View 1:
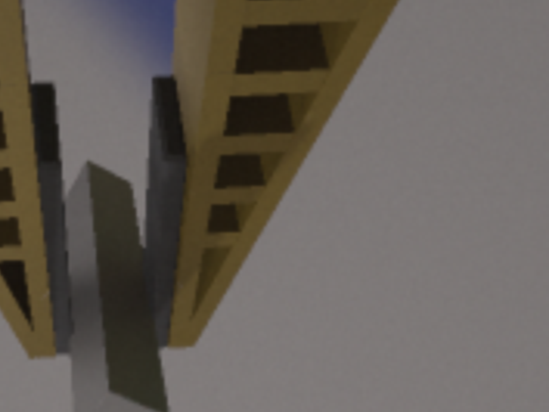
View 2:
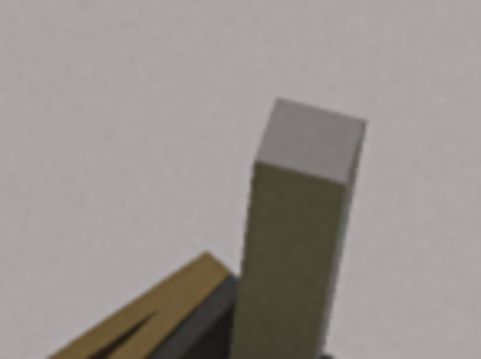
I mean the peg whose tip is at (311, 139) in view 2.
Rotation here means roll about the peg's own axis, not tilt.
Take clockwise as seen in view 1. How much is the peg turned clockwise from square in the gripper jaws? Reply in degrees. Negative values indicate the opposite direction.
32
